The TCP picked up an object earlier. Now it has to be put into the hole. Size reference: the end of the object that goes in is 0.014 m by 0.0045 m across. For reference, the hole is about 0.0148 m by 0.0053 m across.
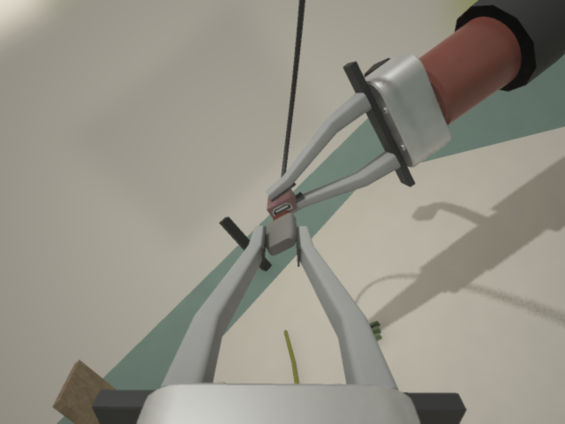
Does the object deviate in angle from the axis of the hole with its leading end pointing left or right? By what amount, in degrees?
0 degrees
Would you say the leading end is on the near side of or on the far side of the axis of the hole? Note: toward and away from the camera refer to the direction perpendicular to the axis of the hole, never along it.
near side
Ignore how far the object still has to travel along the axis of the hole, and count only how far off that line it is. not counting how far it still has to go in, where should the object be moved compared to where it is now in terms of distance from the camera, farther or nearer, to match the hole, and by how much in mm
farther, 9.3 mm
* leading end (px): [281, 215]
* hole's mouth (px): [281, 209]
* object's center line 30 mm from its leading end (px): [281, 239]
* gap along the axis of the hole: 27.1 mm
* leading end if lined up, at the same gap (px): [281, 227]
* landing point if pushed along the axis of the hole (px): [281, 198]
